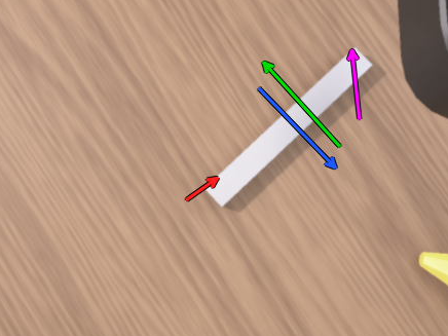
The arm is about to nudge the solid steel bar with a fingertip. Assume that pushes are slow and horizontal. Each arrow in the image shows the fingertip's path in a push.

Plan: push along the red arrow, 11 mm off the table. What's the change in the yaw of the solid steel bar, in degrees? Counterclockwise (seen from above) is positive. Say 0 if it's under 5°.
0
